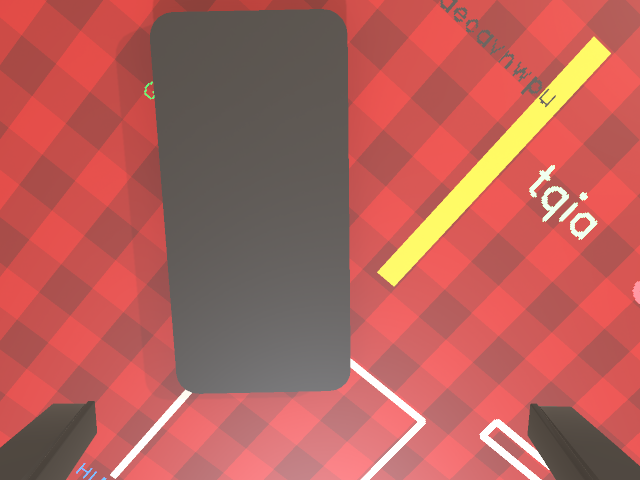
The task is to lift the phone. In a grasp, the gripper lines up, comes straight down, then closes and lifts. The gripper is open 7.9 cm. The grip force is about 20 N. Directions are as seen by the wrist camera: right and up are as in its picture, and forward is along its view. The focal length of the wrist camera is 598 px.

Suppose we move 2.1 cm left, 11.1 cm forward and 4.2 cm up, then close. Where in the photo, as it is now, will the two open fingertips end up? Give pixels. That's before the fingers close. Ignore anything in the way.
(152, 214) and (367, 216)

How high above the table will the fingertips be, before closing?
0.6 cm

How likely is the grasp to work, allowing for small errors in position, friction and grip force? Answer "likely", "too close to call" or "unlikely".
likely

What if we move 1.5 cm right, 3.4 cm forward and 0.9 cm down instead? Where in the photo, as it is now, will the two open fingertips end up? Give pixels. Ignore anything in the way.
(212, 413) and (541, 415)

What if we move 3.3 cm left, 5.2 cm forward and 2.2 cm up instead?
(48, 279) and (341, 281)
